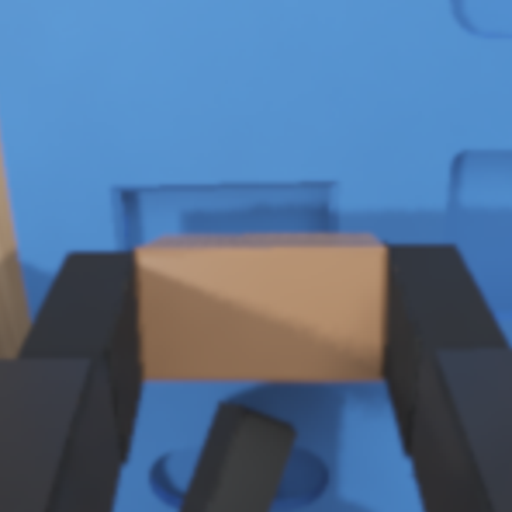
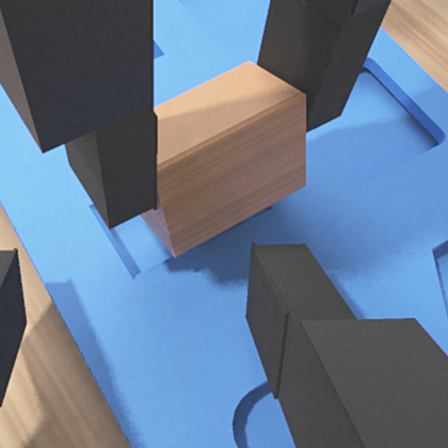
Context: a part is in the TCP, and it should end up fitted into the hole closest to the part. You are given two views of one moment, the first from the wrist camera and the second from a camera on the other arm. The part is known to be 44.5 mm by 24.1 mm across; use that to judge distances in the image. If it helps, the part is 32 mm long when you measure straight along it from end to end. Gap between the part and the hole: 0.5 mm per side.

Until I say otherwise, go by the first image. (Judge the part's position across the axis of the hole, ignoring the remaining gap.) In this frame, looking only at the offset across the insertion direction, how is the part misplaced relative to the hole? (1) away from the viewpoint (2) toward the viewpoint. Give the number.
1

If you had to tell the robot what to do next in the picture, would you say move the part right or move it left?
I'd say move it left.

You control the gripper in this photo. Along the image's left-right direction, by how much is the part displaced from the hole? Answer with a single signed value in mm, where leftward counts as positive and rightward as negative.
-9.0 mm

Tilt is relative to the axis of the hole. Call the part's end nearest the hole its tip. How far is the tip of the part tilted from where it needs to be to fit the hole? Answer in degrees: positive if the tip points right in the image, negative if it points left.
+4°

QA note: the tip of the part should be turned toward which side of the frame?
Left

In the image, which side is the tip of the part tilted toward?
Right

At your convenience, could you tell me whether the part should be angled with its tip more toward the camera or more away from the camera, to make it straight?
Toward

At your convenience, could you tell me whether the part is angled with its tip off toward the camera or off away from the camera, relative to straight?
Away
